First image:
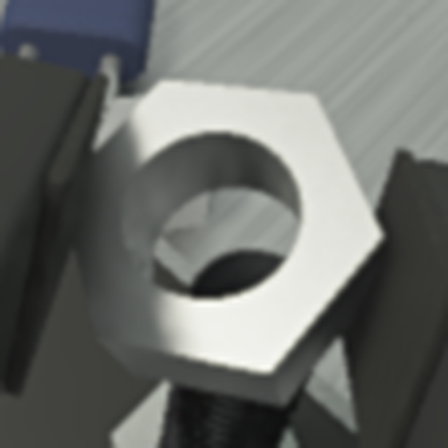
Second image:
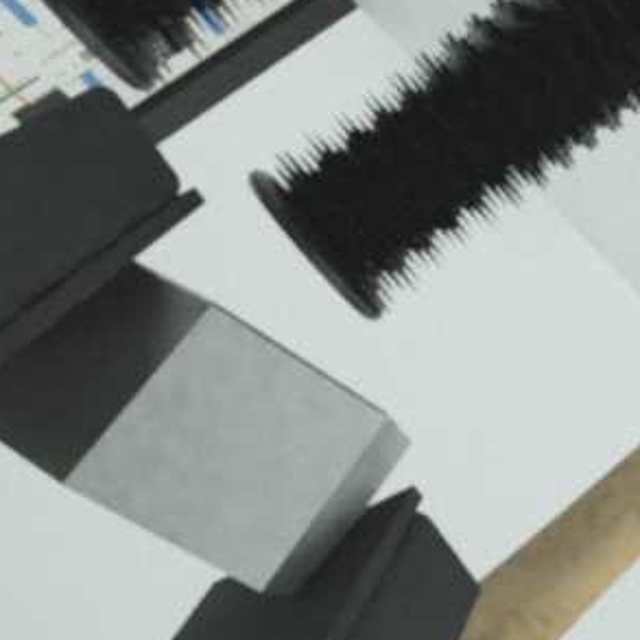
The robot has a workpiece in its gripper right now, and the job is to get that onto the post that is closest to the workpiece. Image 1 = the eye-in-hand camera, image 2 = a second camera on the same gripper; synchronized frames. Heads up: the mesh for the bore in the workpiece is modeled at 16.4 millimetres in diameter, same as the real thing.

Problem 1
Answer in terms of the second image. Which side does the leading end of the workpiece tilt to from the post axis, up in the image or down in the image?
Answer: Up
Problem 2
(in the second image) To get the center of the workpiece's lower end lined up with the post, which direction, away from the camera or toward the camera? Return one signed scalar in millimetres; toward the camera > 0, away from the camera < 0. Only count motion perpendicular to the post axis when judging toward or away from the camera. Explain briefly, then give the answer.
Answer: The second image: leading end at (262, 345), post at (309, 250)
The first image: leading end at (231, 262), post at (257, 308)
Let g be the gap along the axis, d the offset away from the second image's camera, and s the offset downward in the second image
s ≈ 3.6 mm
In the second image it looks 6.9 mm out along the axis: 1.0 g - 0.07 d = 6.9
In the first image it looks 3.5 mm out along the axis: 0.49 g + 0.83 d - 0.27 s = 3.5
Solving: g = 7.0 mm, d = 1.3 mm
So: +1.3
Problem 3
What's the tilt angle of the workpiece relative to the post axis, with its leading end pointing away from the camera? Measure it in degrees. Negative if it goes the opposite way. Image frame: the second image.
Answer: +11
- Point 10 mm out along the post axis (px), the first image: (272, 260)
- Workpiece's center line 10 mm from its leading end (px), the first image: (216, 226)
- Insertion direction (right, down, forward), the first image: [-0.03, 0.66, 0.75]
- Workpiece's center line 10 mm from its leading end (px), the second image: (169, 461)
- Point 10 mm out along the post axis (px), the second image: (193, 338)
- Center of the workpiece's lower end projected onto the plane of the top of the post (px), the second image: (340, 284)
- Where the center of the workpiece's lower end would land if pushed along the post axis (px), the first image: (223, 296)
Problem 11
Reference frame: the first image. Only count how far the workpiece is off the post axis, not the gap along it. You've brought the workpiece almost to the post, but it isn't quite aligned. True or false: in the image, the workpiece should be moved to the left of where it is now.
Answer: False
